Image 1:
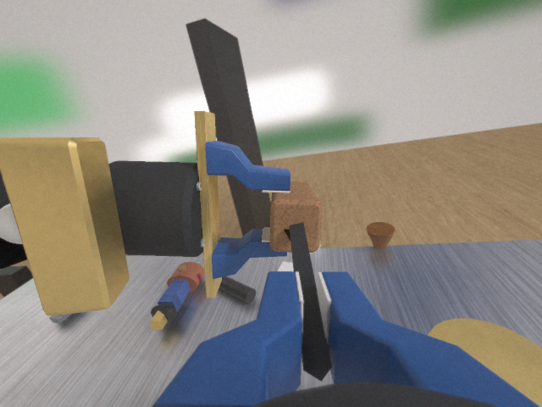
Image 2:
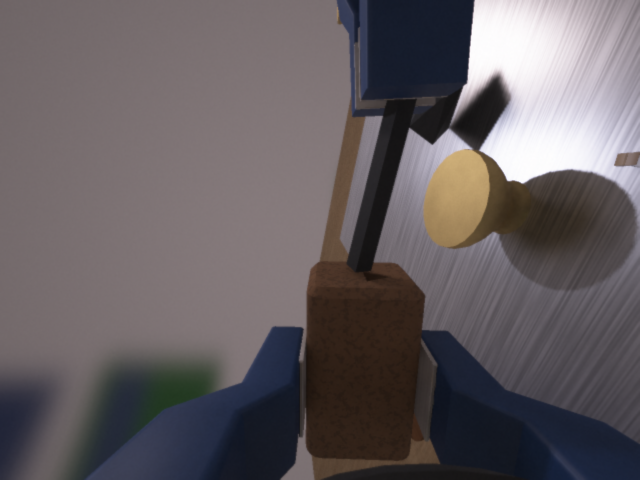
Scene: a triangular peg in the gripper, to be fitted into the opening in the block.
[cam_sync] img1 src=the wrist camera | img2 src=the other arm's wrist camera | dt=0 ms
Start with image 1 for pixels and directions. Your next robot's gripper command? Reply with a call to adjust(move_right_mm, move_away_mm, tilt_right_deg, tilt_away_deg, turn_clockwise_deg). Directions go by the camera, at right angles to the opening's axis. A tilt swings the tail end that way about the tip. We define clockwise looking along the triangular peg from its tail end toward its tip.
adjust(-3.5, 3.4, 1, -12, 15)
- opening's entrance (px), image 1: [291, 233]
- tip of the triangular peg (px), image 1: [297, 227]
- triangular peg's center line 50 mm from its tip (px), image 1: [310, 316]
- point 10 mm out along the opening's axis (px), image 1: [292, 242]
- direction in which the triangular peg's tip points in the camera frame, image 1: [0.01, -0.47, 0.88]
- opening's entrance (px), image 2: [373, 276]
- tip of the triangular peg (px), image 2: [357, 269]
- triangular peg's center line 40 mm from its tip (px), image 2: [396, 119]
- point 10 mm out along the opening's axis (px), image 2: [375, 239]
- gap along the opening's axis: 1.0 mm
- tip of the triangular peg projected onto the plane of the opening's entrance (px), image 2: [357, 272]
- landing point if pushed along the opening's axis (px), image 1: [296, 226]
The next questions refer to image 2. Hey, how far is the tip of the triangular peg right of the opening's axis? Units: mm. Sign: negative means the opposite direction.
-4.4
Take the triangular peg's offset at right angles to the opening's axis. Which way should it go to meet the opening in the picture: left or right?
Right
